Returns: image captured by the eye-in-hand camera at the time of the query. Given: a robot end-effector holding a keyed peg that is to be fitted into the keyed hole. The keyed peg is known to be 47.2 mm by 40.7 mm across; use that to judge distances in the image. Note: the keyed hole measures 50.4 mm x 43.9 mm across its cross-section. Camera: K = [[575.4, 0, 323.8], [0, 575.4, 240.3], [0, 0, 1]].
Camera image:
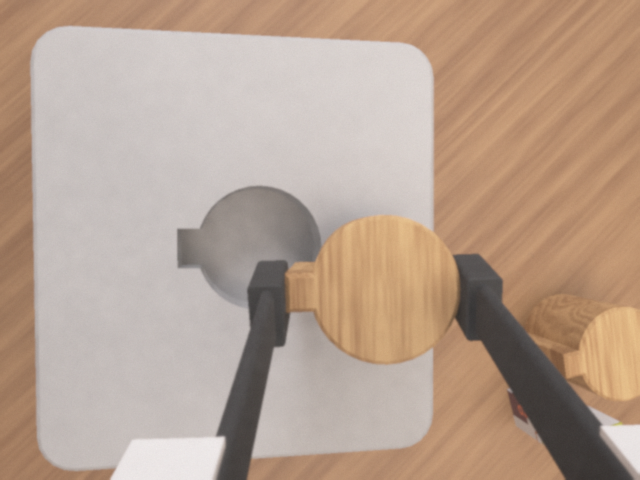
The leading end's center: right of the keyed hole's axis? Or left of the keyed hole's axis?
Right
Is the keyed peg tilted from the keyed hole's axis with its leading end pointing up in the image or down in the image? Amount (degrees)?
0 deg
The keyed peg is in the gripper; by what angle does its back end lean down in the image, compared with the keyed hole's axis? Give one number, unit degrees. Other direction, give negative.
0
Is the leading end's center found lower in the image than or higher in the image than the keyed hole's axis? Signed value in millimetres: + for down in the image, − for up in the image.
+9
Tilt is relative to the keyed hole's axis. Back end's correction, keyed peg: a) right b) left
a
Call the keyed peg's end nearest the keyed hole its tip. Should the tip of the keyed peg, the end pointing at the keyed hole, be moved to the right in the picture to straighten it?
No
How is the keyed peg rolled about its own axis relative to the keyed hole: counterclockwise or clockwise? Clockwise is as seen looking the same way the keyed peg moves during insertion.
Counterclockwise
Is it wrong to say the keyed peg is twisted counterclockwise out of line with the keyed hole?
No
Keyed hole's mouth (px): (260, 247)
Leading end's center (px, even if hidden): (372, 274)
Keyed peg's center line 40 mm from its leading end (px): (382, 287)
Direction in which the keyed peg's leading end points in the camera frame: [0.01, -0.03, 1.00]
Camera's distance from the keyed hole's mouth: 20.4 cm
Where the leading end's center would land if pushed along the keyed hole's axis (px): (367, 272)
